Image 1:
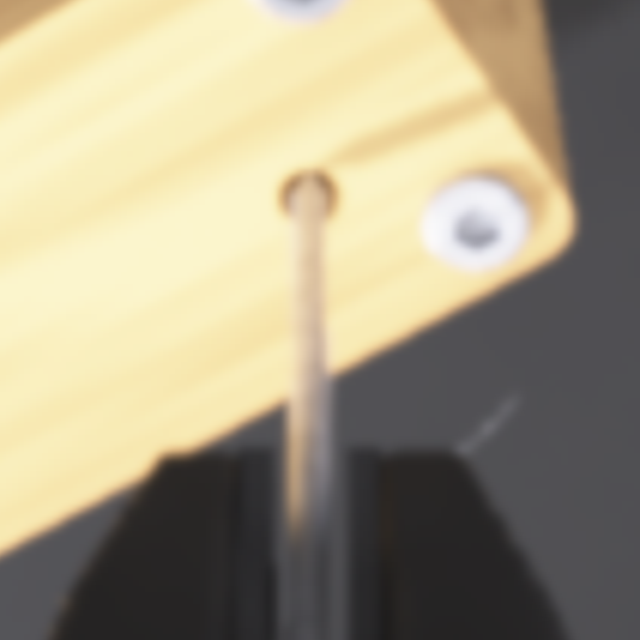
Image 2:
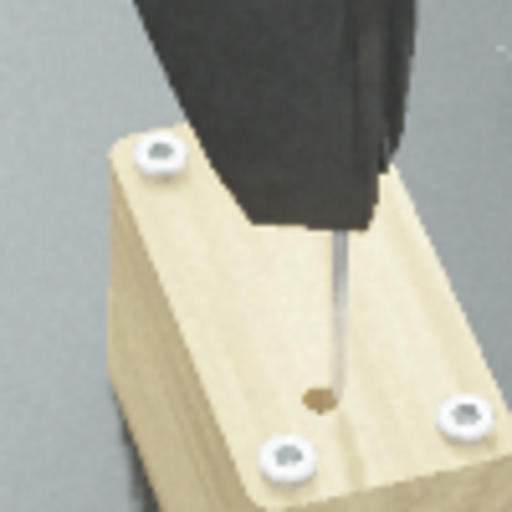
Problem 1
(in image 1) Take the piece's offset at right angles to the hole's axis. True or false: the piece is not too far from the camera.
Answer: True
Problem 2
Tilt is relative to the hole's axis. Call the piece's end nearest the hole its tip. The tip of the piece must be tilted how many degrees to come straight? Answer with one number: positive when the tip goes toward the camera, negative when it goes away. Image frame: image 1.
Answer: -2°
